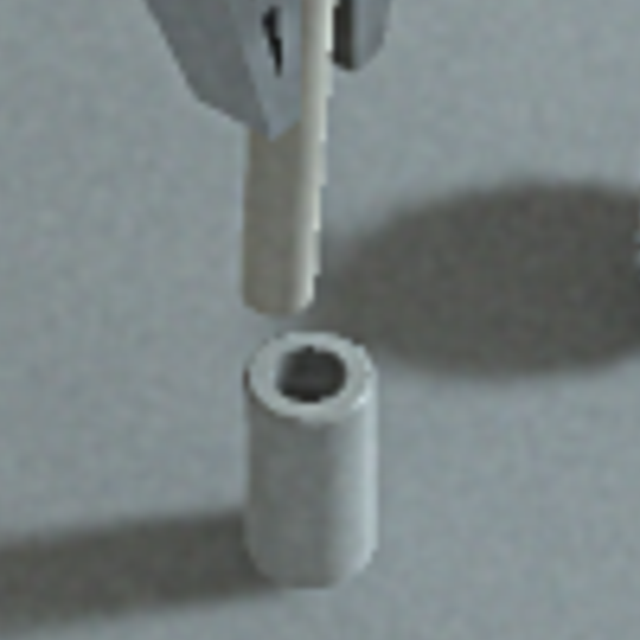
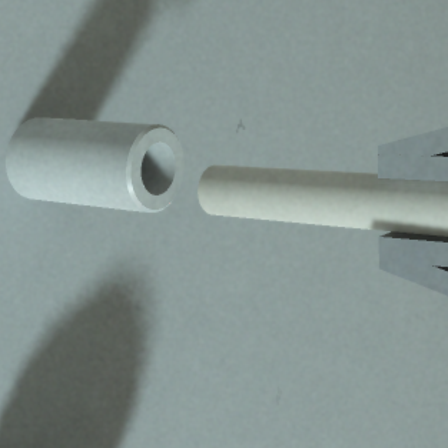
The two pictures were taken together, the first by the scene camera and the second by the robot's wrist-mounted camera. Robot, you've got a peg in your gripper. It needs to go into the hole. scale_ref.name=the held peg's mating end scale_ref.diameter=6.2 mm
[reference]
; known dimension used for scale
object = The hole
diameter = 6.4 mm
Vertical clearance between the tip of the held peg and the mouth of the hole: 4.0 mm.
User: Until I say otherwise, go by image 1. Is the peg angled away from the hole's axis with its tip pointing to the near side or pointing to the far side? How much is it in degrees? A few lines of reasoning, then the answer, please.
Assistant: If it were straight, the peg would be seen about 46° from end-on
It's seen about 40° from end-on
Its tail end leans 46 - 40 = 6° to the near side, so its tip points to the far side
Answer: far side, 6°
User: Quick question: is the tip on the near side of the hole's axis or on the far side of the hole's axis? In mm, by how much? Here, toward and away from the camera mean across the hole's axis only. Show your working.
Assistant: Image 1: tip at [276, 287], hole at [309, 374]
Image 2: tip at [215, 189], hole at [158, 168]
Let g be the gap along the axis, d the offset away from image 1's camera, and s the offset to the right in image 1
s ≈ -2.6 mm
In image 1 it looks 7.2 mm out along the axis: 0.7 g + 0.71 d = 7.2
In image 2 it looks 2.0 mm across the axis (down is positive): 0.65 d + 0.76 s = 2.0
Solving: g = 4.1 mm, d = 6.1 mm
Answer: far side, 6.1 mm
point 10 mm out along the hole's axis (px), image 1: [308, 287]
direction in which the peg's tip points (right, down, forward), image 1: [-0.08, 0.64, 0.76]
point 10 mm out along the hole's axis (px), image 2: [226, 174]
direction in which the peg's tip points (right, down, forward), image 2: [-0.82, 0.00, 0.57]
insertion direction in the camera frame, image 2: [-0.87, -0.03, 0.49]
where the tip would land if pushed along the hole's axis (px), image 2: [189, 187]
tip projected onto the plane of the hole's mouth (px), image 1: [277, 322]
